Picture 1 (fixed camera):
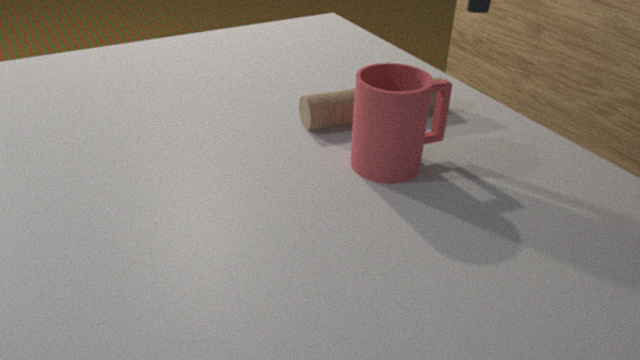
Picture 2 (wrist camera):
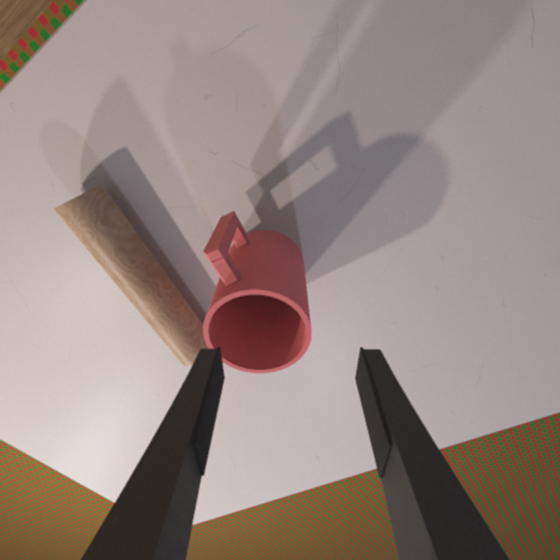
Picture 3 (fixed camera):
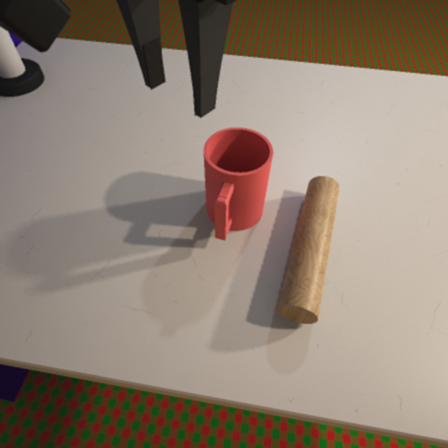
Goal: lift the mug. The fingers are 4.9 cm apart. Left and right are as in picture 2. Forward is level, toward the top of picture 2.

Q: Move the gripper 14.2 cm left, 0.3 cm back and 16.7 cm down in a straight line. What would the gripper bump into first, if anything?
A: The mug
